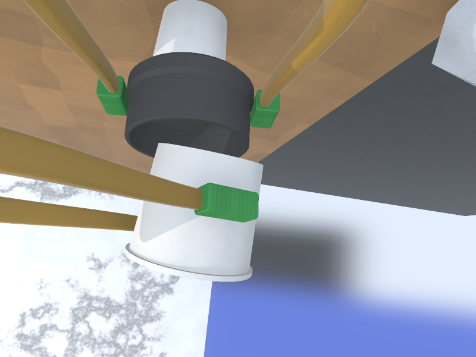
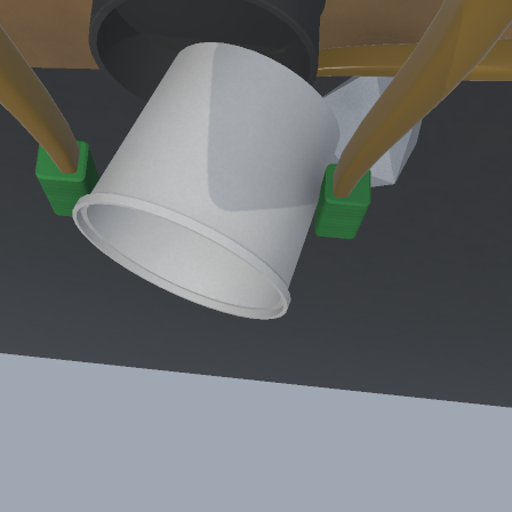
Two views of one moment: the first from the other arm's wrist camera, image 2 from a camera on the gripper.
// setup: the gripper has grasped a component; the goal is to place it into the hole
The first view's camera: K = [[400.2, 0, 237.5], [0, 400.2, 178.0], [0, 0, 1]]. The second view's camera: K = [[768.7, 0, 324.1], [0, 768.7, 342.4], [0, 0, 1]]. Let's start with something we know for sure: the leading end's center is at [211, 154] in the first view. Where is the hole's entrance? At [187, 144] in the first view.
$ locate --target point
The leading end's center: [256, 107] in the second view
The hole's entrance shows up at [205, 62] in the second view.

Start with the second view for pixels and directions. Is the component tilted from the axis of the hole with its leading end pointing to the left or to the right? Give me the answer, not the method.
right

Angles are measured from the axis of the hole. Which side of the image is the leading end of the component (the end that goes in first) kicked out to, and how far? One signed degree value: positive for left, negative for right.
-19.4°

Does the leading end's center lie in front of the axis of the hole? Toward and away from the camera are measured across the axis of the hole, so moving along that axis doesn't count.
no

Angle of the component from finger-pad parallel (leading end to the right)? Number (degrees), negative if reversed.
19.4
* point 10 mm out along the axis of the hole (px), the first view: [186, 165]
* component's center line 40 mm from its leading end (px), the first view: [191, 248]
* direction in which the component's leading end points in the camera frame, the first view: [0.20, -0.98, 0.01]
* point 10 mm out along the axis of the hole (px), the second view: [202, 99]
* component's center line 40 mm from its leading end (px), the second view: [190, 245]
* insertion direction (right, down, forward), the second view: [0.03, -0.97, 0.25]
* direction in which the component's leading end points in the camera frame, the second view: [0.36, -0.89, 0.27]
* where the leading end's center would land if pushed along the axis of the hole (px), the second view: [258, 80]
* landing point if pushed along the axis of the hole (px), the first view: [212, 138]

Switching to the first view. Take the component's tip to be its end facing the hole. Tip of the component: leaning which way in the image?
Right
